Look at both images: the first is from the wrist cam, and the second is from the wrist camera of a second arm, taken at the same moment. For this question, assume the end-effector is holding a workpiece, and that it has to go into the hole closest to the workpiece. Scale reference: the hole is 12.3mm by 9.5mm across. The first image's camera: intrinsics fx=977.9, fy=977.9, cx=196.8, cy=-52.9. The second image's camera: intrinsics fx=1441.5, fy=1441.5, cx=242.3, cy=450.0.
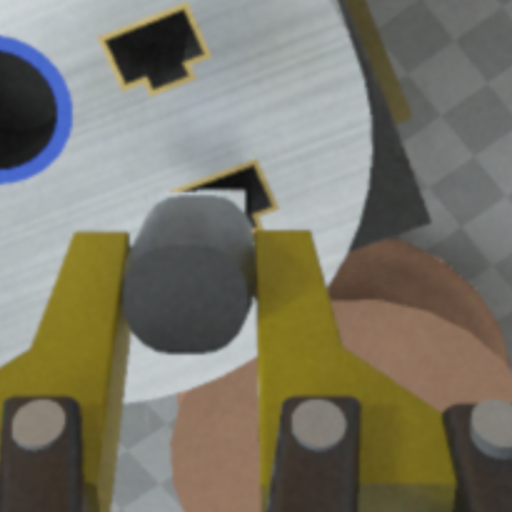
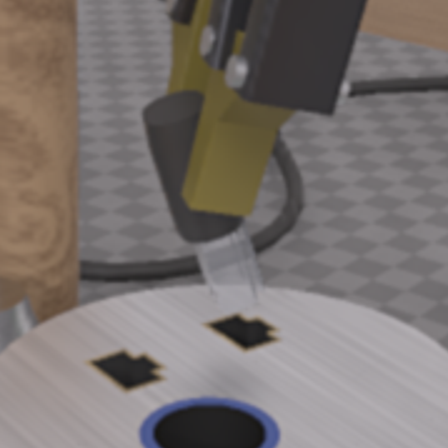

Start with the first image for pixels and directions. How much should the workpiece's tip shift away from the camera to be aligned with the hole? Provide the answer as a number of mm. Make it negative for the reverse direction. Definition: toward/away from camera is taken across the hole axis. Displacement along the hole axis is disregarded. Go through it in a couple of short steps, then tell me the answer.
The first image: tip at (202, 215), hole at (224, 200)
The second image: tip at (233, 296), hole at (241, 332)
Let g be the gap along the axis, d the offset away from the first image's camera, and s the offset to the right in the first image
s ≈ -3.0 mm
In the first image it looks 2.2 mm out along the axis: 0.47 g + 0.88 d + 0.02 s = 2.2
In the second image it looks 6.3 mm out along the axis: 0.89 g + 0.09 d + 0.45 s = 6.3
Solving: g = 8.8 mm, d = -2.1 mm
Final answer: 2.1
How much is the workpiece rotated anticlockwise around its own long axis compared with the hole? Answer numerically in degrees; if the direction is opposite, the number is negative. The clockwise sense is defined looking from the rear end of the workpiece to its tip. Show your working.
Across its tip, its midline runs from (160, 216) to (245, 215)
Matched to the hole, that would run from (163, 231) to (241, 199)
So it's rolled about 21° clockwise
Final answer: -21
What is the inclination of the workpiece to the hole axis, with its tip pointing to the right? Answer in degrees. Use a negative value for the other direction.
1
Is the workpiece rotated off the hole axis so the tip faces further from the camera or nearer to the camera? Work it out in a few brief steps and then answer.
If it were straight, the workpiece would be seen about 29° from end-on
It's seen about 13° from end-on
Its rear end leans 29 - 13 = 16° nearer to the camera, so its tip points further from the camera
Final answer: further
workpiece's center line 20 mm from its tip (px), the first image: (194, 254)
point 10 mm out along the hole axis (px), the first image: (223, 236)
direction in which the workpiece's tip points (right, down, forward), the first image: [0.05, 0.05, 1.00]
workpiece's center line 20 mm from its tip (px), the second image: (202, 199)
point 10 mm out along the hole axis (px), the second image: (242, 283)
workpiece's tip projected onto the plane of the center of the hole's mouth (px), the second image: (232, 340)
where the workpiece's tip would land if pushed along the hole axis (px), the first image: (204, 184)
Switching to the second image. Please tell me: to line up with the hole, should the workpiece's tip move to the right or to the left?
right
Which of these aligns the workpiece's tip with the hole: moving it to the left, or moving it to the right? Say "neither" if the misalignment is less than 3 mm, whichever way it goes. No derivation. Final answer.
neither
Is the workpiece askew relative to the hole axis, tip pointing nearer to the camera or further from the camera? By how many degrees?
5 degrees further
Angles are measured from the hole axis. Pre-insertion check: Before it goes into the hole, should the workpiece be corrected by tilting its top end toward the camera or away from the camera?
Its top end should be tilted 5° away from the camera.
